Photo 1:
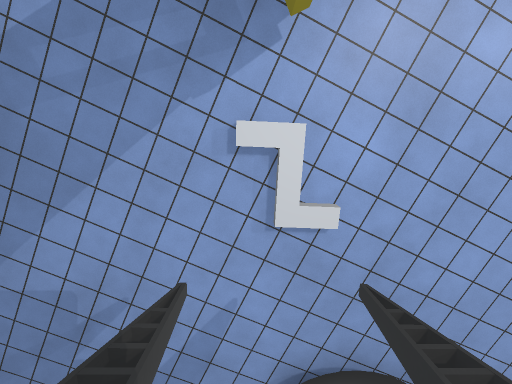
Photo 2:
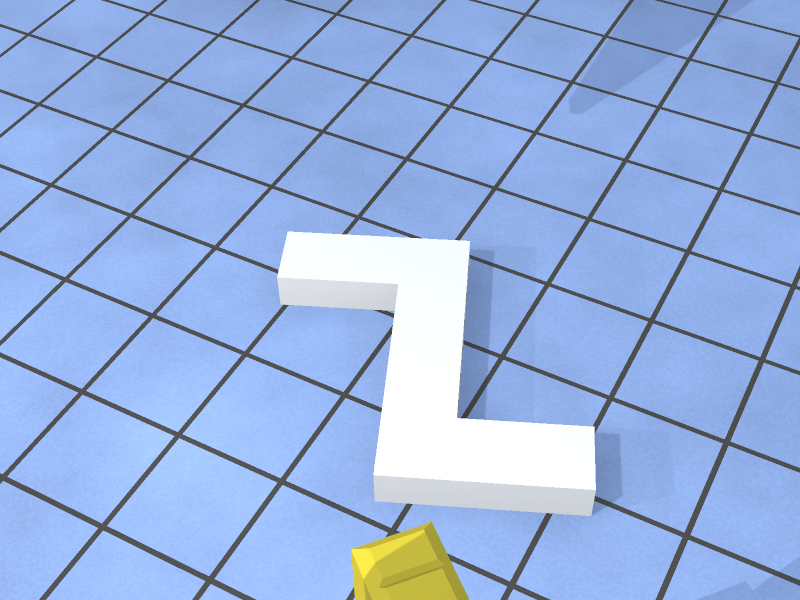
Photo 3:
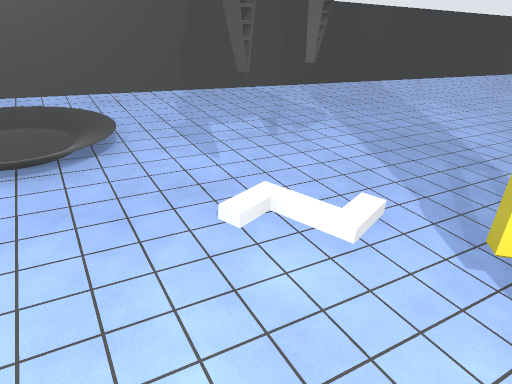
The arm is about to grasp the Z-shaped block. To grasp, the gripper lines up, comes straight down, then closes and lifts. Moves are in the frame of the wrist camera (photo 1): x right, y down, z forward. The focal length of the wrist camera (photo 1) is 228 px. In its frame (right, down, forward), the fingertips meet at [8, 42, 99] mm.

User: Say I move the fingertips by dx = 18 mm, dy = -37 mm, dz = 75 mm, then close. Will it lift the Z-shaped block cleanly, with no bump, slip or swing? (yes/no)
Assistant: yes

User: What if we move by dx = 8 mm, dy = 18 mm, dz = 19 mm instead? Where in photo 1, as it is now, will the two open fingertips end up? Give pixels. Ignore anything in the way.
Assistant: [212, 307] and [357, 308]

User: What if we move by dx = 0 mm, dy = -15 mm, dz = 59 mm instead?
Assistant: [212, 230] and [320, 231]
